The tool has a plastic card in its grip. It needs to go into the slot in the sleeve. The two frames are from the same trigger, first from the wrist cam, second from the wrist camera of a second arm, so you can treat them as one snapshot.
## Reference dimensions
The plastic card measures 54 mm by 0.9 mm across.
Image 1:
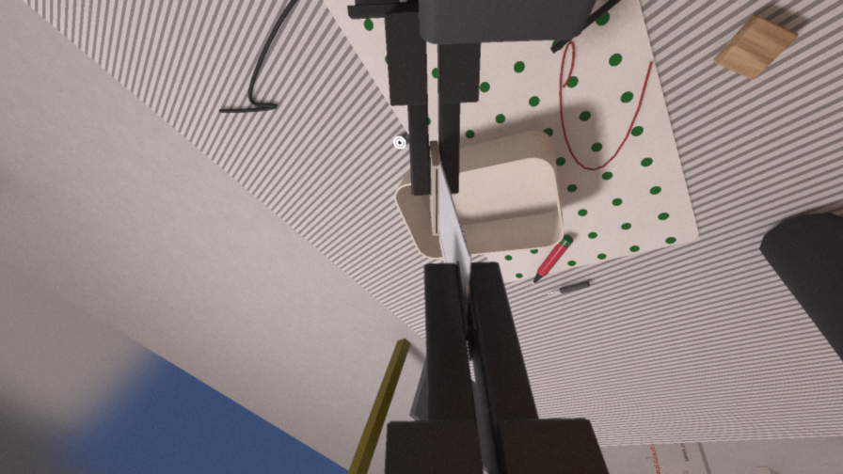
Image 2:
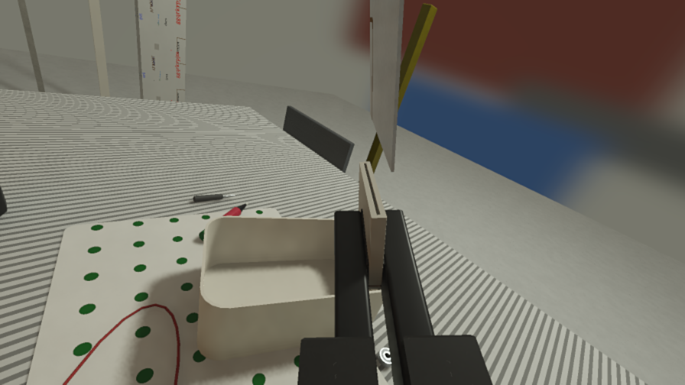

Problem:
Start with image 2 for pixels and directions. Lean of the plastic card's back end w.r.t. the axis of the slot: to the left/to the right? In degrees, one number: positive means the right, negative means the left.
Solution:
-2
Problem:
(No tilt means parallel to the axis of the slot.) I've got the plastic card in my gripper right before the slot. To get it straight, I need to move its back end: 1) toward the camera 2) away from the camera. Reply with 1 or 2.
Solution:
2
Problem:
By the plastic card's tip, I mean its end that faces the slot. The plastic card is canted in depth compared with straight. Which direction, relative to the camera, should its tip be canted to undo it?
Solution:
Toward the camera
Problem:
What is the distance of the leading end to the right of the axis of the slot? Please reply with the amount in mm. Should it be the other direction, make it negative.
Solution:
2.7
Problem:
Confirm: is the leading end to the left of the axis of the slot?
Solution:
No
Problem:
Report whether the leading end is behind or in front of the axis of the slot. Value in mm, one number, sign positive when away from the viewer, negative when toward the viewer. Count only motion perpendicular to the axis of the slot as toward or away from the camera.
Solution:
-18.5
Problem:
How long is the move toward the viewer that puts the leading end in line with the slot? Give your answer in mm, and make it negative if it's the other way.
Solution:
-18.5
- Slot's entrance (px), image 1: [436, 203]
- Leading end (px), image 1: [440, 204]
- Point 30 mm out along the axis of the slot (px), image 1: [440, 230]
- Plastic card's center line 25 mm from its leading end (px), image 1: [445, 226]
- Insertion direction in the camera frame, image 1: [-0.02, -0.65, 0.76]
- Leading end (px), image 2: [379, 136]
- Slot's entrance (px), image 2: [370, 184]
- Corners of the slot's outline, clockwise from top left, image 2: [363, 163], [366, 163], [379, 213], [376, 213]
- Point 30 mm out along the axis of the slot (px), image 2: [373, 120]
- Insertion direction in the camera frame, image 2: [0.02, 0.88, 0.47]
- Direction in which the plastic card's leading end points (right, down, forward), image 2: [0.07, 0.83, 0.55]
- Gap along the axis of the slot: 28.5 mm
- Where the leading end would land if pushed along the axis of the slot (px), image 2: [375, 203]
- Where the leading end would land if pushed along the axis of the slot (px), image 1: [436, 180]
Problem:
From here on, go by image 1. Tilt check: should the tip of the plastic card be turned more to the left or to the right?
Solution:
right
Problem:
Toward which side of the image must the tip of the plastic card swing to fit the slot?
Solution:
Right
